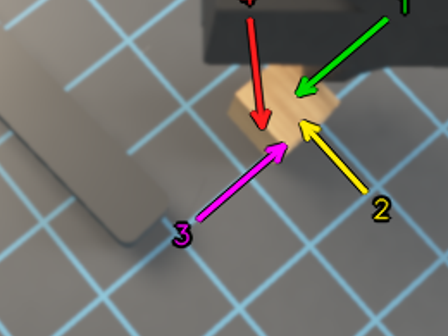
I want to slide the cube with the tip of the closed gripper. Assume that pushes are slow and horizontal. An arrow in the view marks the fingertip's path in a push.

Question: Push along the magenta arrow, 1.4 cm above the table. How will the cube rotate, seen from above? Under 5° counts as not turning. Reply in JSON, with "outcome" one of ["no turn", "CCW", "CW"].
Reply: {"outcome": "CCW"}
